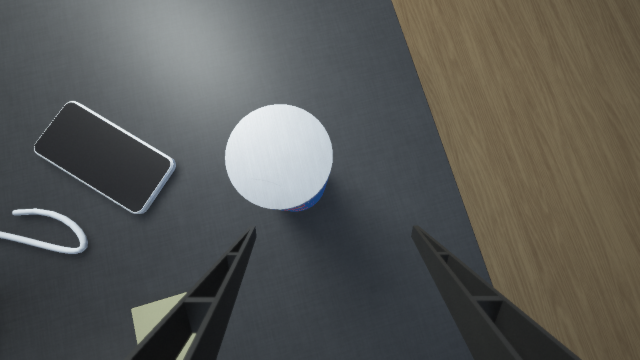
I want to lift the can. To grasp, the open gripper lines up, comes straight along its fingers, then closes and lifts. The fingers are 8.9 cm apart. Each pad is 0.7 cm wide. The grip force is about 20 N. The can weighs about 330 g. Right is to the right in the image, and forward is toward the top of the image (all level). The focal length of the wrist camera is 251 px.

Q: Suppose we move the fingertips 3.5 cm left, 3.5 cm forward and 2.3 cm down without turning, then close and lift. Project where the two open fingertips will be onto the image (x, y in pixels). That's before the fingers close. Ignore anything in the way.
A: (214, 176) and (345, 176)

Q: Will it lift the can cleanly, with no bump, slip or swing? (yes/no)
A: yes

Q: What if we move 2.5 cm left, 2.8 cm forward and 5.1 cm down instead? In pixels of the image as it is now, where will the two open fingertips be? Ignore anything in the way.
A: (240, 191) and (354, 191)

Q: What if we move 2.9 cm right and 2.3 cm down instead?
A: (308, 228) and (442, 228)

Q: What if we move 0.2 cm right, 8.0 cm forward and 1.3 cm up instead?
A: (258, 87) and (416, 88)

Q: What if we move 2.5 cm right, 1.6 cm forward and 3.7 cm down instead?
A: (304, 205) and (426, 204)
